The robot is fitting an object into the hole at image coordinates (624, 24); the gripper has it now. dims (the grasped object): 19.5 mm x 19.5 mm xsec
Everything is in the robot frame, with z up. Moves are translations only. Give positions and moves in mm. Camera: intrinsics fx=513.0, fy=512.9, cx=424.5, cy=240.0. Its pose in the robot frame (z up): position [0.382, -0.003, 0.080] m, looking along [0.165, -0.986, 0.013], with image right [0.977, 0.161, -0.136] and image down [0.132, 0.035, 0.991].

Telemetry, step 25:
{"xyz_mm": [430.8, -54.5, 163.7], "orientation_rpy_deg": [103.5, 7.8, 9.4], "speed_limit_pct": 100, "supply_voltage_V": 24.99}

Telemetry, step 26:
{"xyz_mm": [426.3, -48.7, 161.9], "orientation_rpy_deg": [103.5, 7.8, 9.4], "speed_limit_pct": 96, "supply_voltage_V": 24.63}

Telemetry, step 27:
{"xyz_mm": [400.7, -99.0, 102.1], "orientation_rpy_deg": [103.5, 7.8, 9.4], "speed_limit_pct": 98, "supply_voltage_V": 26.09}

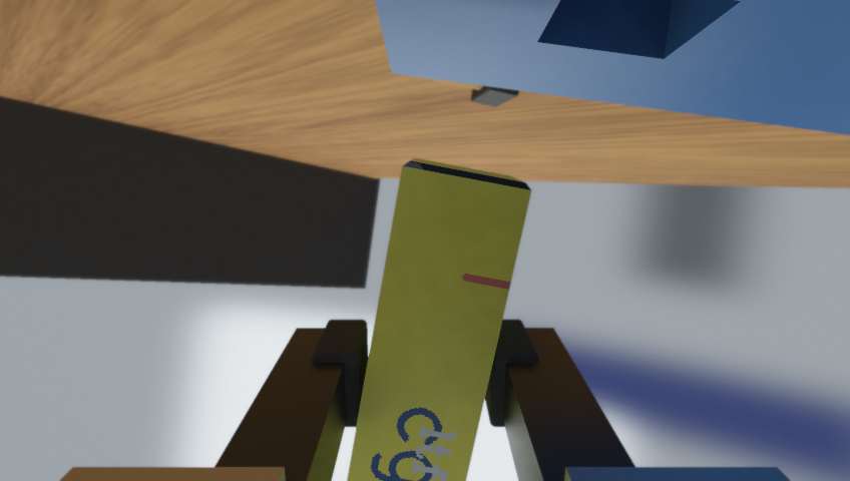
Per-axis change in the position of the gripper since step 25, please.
[-30.1, -44.5, -61.6]
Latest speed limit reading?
98%
